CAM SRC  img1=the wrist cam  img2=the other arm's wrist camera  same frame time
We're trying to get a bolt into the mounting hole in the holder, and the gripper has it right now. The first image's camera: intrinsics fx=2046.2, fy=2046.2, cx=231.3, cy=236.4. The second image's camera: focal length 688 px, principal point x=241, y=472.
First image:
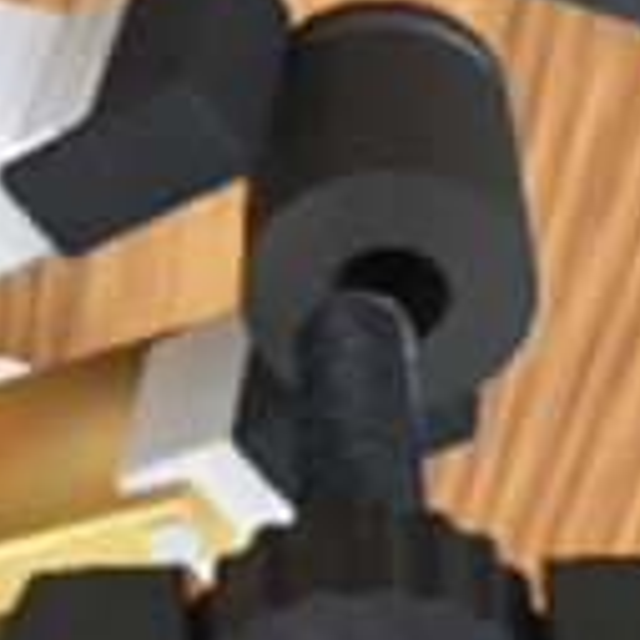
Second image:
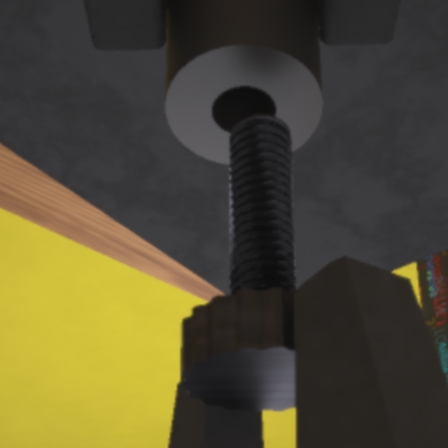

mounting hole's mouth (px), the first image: x=388, y=297
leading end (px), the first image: x=353, y=336
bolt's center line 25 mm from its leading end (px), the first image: x=363, y=610
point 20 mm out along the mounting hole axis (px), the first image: x=399, y=496
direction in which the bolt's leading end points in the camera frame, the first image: [0.03, -0.57, 0.82]
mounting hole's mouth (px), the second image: x=243, y=111
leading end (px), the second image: x=260, y=136
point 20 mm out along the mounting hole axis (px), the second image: x=246, y=248
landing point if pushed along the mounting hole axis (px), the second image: x=259, y=101
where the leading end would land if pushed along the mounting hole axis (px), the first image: x=351, y=288
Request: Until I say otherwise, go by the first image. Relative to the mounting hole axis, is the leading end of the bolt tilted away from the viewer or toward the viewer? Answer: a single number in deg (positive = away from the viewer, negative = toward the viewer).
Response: 0
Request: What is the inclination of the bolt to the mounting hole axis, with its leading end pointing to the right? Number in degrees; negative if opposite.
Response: 0
